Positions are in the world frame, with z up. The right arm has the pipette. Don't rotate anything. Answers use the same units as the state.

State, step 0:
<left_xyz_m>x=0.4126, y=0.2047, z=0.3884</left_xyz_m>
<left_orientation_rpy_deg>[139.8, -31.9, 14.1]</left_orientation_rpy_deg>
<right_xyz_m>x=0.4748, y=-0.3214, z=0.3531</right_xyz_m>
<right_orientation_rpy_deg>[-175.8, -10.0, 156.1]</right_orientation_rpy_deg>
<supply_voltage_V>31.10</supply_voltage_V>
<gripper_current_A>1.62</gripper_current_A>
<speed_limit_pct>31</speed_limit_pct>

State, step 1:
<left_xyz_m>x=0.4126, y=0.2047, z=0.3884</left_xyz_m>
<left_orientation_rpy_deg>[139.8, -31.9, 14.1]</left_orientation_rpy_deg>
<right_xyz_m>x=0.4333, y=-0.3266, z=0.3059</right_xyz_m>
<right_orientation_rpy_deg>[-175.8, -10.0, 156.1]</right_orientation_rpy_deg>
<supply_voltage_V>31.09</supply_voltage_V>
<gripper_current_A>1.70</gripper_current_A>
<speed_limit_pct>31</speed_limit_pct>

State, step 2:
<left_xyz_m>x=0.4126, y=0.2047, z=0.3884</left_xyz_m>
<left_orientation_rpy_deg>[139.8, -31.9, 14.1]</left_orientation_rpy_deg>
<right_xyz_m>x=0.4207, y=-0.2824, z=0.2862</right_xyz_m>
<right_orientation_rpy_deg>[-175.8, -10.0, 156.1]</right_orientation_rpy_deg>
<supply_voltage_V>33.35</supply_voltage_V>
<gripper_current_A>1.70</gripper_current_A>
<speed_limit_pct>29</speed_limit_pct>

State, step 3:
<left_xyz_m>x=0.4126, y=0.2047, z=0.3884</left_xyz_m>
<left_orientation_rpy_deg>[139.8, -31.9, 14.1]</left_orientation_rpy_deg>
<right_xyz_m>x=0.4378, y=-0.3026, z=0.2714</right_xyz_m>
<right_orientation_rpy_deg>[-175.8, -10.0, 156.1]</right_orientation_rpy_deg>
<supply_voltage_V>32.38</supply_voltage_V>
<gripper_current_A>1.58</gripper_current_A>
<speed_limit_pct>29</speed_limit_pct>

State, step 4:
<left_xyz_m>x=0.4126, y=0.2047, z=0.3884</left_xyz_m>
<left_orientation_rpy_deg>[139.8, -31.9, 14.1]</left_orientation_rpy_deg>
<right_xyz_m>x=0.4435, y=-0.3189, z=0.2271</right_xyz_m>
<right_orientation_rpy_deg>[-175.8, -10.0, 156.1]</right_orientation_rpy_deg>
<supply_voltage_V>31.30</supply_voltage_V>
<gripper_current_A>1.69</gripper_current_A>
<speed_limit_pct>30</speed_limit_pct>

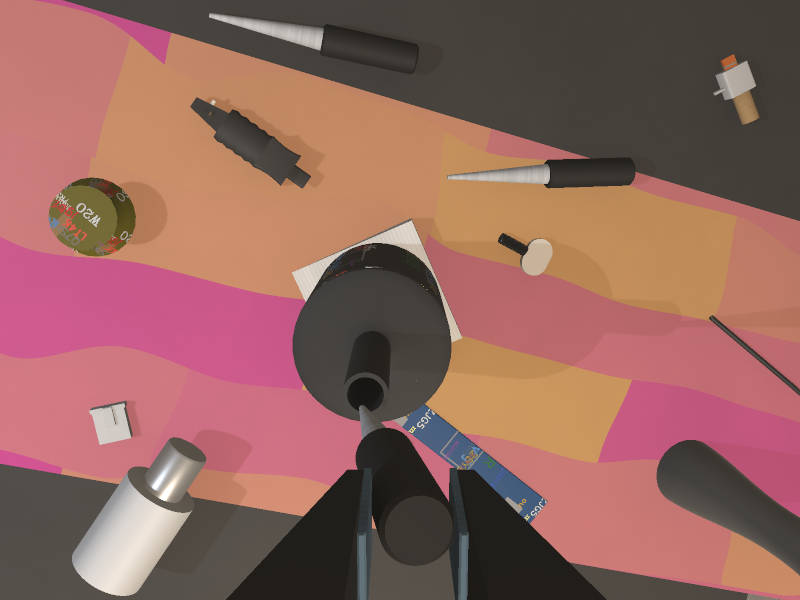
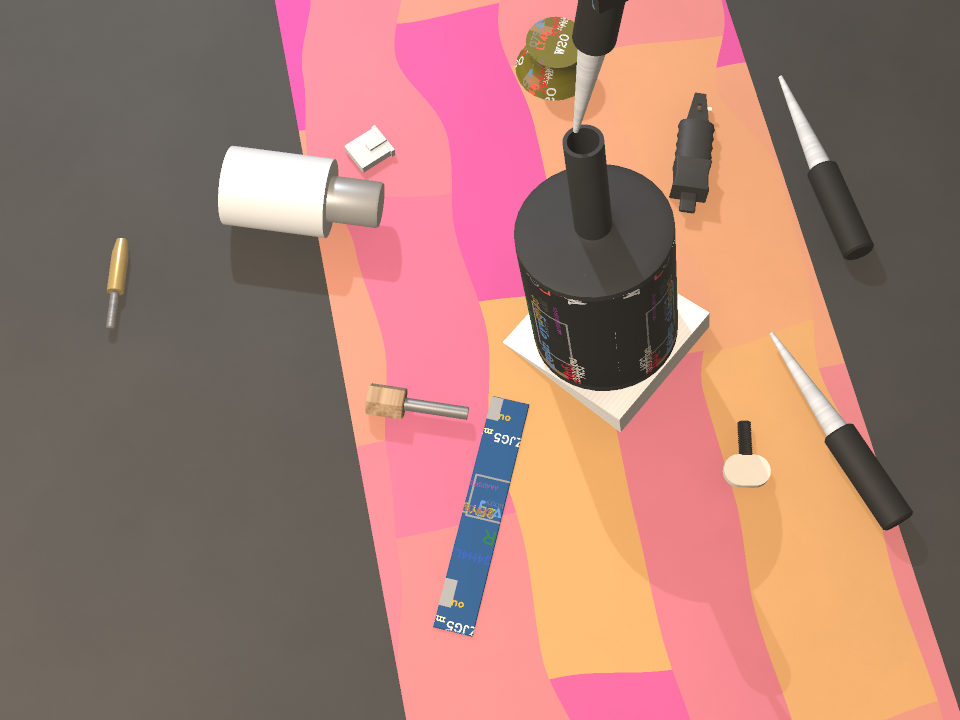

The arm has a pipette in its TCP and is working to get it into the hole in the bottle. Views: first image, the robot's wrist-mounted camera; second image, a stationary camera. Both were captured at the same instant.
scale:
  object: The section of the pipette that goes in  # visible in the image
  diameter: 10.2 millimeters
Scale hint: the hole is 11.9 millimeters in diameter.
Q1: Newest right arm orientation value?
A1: [-175.8, -10.0, 156.1]
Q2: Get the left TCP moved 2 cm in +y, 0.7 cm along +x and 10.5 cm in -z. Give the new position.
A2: x=0.4196, y=0.2247, z=0.2834
